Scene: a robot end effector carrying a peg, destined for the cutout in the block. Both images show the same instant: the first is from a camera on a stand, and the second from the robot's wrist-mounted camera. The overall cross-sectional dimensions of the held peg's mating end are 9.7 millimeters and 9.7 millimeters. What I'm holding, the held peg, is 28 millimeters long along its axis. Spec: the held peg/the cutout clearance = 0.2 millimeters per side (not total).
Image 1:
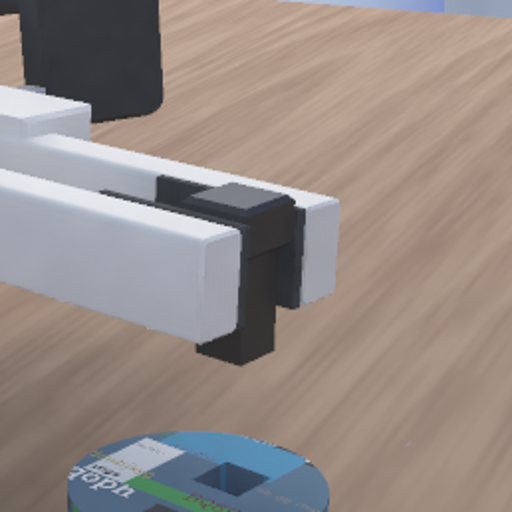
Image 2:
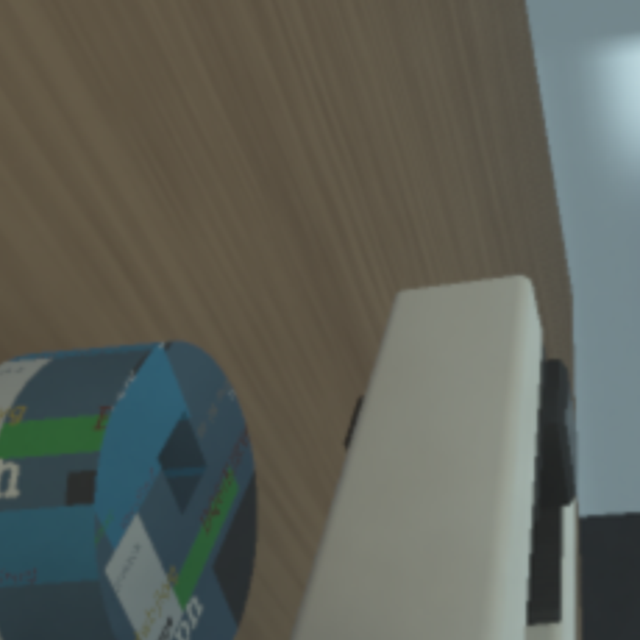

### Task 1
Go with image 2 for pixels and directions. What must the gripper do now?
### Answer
It's lined up and straight, so push it straight in.
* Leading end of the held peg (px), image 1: (234, 351)
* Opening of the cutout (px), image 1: (231, 478)
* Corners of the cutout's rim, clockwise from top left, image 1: (191, 479), (226, 461), (271, 478), (237, 497)
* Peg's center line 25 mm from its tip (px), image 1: (238, 213)
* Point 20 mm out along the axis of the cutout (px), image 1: (234, 373)
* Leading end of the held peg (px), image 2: (359, 447)
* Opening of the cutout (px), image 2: (183, 462)
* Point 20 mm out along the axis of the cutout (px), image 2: (329, 450)
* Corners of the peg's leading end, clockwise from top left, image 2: (358, 396), (374, 452), (361, 500), (343, 443)
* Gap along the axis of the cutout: 24.1 mm
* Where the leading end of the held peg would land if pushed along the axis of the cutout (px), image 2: (183, 462)
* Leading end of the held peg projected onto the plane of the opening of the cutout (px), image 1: (231, 478)

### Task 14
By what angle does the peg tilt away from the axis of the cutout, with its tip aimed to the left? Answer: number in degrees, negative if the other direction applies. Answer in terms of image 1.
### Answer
0.0
